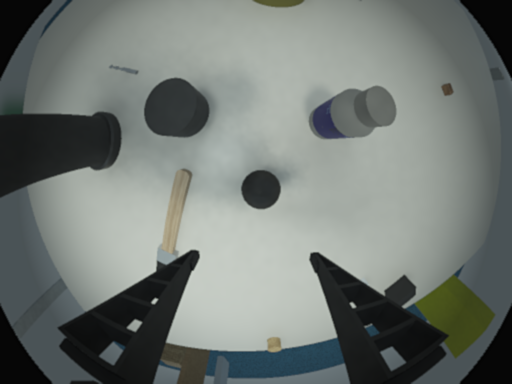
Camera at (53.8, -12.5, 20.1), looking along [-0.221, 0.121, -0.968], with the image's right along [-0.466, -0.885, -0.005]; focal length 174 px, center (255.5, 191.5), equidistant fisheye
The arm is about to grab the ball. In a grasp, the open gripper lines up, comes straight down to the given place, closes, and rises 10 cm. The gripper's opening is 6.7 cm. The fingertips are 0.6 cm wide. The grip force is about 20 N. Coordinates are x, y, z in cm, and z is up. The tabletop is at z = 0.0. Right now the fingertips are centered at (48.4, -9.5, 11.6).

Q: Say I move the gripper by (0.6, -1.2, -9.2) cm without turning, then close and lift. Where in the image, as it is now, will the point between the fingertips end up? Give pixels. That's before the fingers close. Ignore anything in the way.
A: (262, 196)

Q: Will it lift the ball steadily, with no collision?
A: Yes
